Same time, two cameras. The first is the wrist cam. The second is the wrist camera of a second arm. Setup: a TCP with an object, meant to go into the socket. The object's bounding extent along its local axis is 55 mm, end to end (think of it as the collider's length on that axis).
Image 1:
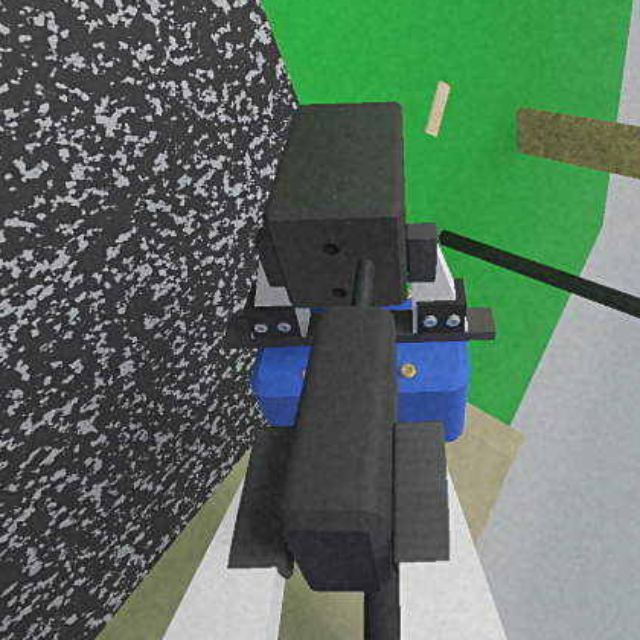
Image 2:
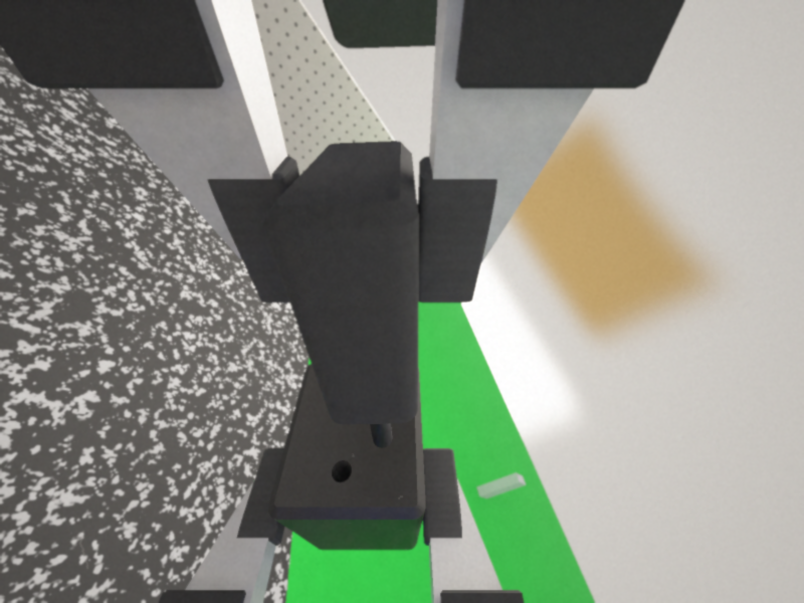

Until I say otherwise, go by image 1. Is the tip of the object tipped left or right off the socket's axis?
right
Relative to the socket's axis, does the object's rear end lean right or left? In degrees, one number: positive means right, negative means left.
-3
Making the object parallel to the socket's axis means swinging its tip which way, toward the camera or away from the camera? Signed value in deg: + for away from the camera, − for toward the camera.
-5
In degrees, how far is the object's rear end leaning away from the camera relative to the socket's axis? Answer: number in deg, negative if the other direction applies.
-5
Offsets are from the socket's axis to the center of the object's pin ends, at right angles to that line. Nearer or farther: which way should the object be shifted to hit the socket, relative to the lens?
Farther
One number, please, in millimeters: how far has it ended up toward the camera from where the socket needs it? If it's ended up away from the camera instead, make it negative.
+5.2 mm
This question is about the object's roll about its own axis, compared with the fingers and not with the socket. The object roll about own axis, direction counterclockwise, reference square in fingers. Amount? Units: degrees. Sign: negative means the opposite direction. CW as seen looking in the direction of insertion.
0
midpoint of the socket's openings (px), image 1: [335, 272]
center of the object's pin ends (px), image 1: [368, 290]
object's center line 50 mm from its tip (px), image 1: [341, 525]
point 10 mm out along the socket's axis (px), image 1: [331, 303]
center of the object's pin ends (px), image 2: [384, 401]
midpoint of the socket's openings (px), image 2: [347, 430]
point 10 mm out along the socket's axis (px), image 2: [341, 413]
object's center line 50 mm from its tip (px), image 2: [359, 202]
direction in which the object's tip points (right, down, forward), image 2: [0.03, 0.78, 0.62]
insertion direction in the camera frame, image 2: [0.00, 0.72, 0.69]
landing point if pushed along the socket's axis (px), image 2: [386, 417]
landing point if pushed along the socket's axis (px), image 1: [370, 262]
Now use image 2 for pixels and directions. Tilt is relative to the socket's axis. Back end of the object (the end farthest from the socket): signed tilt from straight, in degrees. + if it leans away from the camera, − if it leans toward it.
6°
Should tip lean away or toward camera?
away
